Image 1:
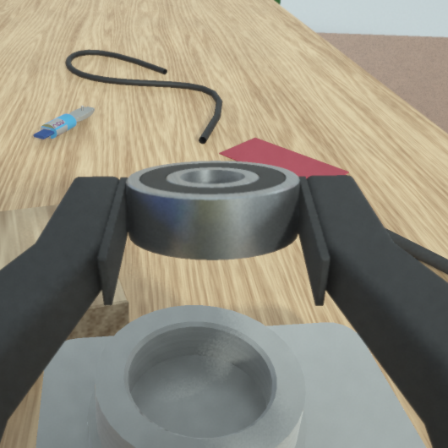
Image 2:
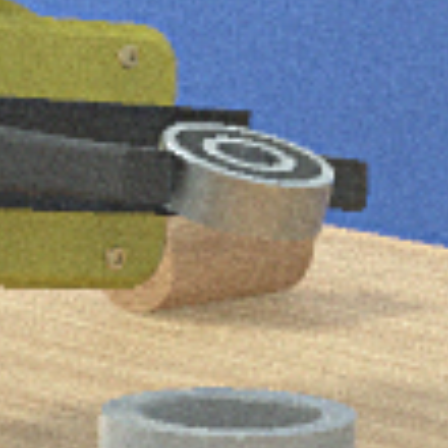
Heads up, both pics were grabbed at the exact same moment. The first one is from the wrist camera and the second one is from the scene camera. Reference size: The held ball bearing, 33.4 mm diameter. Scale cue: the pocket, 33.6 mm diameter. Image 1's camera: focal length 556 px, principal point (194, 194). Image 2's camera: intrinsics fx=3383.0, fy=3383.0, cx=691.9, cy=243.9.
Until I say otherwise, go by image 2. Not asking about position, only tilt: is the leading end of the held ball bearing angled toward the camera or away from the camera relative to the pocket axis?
away
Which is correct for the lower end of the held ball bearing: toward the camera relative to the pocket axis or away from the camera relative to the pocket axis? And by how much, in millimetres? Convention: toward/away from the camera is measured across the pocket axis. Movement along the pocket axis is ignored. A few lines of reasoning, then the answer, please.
Image 2: leading end at (236, 207), pocket at (229, 411)
Image 1: leading end at (212, 230), pocket at (200, 373)
Let g be the gap along the axis, d the offset away from image 2's camera, and s the offset to the right in image 2
s ≈ -0.1 mm
In image 2 it looks 38.7 mm out along the axis: 0.98 g + 0.19 d = 38.7
In image 1 it looks 27.2 mm out along the axis: 0.69 g - 0.62 d + 0.37 s = 27.2
Solving: g = 39.5 mm, d = 0.0 mm
Answer: 0.0 mm
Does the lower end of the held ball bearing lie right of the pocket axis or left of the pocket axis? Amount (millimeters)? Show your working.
Leading end at (236, 207), pocket at (229, 411)
Gap along the axis ≈ 39.4 mm
Pushed straight in, it lands at (229, 411)
Its miss has a component of 0.4 px left
Scale that way ≈ 5.27 px/mm
Offset = 0.4 / 5.27 = 0.1 mm
Answer: 0.1 mm left
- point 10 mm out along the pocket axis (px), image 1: (203, 340)
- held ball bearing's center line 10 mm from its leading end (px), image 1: (212, 181)
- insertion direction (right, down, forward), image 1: [-0.06, 0.88, 0.48]
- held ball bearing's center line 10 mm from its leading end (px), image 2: (248, 158)
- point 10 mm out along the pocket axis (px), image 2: (231, 359)
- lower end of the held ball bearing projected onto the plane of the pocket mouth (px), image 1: (200, 373)
